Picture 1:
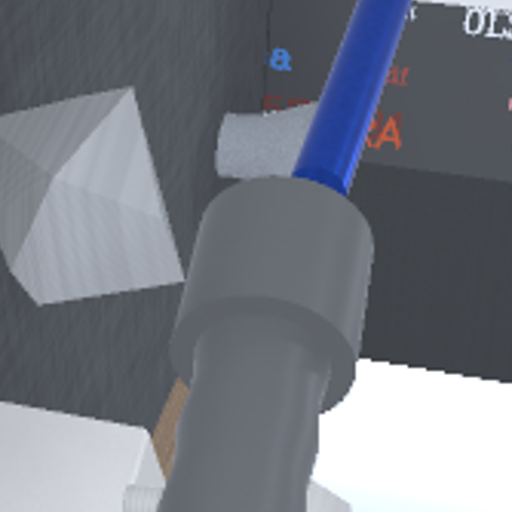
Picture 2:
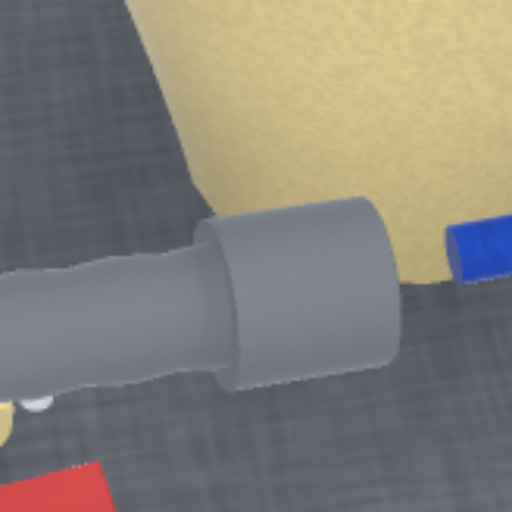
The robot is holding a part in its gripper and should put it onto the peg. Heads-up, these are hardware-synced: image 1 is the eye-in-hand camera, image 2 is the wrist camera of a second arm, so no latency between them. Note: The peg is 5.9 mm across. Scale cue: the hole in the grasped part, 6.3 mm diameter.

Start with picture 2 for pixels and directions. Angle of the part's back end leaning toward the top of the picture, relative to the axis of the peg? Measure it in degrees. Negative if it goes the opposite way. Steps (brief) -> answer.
Leading end at (374, 280)
30 mm back along its center line: (69, 328)
If it were straight, that would be at (66, 339)
The difference has a component of 9.8 px toward the top of the picture
At about 10.65 px/mm, that's 9.8 / 10.65 = 0.9 mm
Its back end leans asin(0.9 / 30) = 2° that way, so its leading end points toward the bottom of the picture
=> 2
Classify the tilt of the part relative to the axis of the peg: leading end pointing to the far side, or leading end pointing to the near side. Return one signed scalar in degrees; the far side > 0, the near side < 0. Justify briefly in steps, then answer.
If it were straight, the part would be seen about 80° from end-on
It's seen about 74° from end-on
Its back end leans 80 - 74 = 6° to the near side, so its leading end points to the far side
=> 6
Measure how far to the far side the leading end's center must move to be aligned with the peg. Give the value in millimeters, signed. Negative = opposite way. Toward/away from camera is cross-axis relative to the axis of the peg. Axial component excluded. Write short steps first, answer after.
Picture 2: leading end at (374, 280), peg at (453, 255)
Picture 1: leading end at (286, 240), peg at (316, 191)
Let g be the gap along the axis, d the offset away from picture 2's camera, and s the offset downward in picture 2
s ≈ 0.9 mm
In picture 2 it looks 7.9 mm out along the axis: 0.98 g + 0.21 d = 7.9
In picture 1 it looks -1.2 mm across the axis (right is positive): -0.87 d - 0.5 s = -1.2
Solving: g = 7.9 mm, d = 0.9 mm
=> -0.9
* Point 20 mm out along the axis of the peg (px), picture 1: (268, 325)
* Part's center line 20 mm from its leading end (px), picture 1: (255, 396)
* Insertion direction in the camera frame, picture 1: [0.30, -0.68, 0.67]
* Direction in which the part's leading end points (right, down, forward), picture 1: [0.20, -0.73, 0.65]
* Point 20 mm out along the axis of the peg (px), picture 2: (252, 293)
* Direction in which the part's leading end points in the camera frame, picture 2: [0.93, -0.14, 0.35]
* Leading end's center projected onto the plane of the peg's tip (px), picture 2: (453, 265)
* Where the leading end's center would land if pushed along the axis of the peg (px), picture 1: (304, 190)
